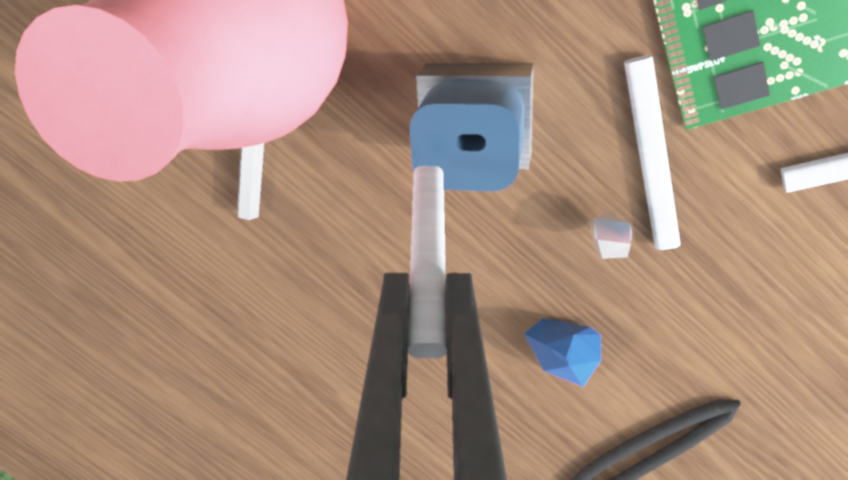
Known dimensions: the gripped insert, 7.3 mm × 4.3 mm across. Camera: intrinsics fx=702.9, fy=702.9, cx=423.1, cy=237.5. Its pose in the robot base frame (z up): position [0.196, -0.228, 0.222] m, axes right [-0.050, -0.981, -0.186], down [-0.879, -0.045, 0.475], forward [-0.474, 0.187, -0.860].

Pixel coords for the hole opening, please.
(471, 142)
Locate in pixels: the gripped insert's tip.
(428, 173)
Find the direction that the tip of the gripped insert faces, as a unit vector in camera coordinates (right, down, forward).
[0.01, -0.63, 0.77]
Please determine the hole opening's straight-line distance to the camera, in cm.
18.1 cm
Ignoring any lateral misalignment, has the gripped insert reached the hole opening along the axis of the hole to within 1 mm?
No
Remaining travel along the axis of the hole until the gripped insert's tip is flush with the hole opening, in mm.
8.0 mm
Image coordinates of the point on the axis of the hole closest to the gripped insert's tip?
(466, 154)
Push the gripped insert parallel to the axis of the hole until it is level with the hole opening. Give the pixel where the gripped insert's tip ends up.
(433, 161)
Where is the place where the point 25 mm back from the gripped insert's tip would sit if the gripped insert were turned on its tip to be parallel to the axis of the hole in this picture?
(407, 218)
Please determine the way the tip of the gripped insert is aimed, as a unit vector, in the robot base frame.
[0.19, 0.17, -0.97]
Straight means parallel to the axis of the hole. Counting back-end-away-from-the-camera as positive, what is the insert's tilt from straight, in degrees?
7 degrees
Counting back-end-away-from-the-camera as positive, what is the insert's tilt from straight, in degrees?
7 degrees
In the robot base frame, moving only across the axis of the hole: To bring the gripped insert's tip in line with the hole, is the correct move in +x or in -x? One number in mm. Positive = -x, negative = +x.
-5.4
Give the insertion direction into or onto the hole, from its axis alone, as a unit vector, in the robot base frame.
[0.00, 0.00, -1.00]
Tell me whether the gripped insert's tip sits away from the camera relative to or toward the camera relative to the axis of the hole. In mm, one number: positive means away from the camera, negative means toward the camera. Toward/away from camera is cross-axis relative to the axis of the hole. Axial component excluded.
8.7
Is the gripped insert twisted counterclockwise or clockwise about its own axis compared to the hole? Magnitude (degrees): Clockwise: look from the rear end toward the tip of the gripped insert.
4 deg clockwise
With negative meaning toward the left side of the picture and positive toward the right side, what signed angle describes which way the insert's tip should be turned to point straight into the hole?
+13°
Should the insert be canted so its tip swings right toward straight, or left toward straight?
Right
